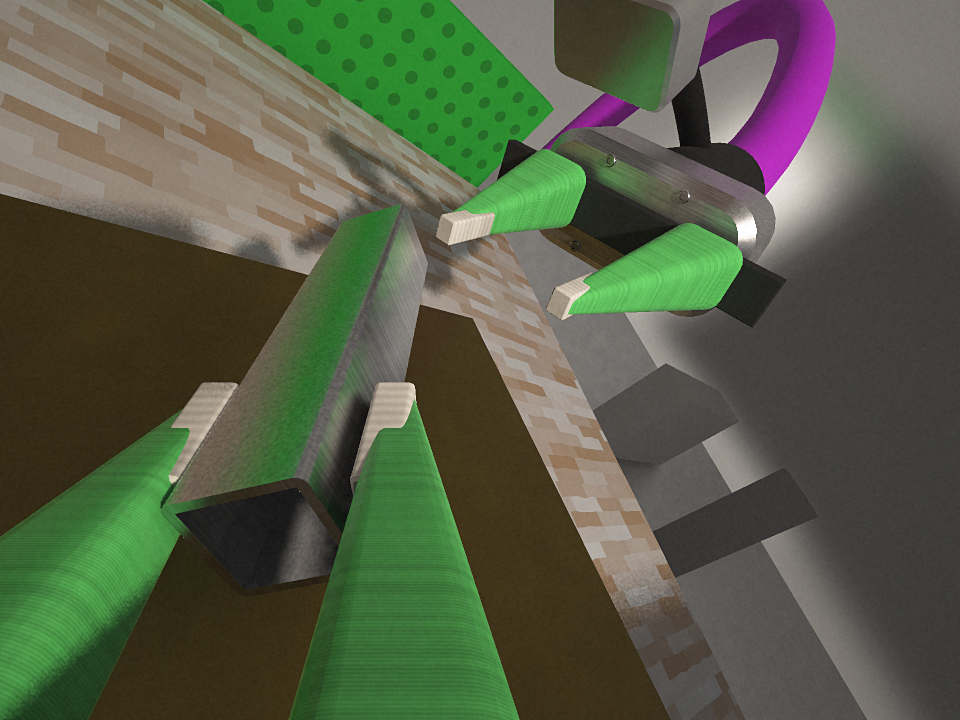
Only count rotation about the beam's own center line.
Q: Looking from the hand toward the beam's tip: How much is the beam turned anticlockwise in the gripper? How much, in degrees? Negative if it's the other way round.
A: 16
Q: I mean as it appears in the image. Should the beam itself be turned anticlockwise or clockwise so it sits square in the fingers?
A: clockwise
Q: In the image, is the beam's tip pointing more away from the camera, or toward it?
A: away
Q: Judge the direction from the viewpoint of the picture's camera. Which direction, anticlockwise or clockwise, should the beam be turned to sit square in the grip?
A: clockwise
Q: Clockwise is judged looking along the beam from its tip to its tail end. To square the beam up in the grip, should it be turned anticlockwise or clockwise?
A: anticlockwise
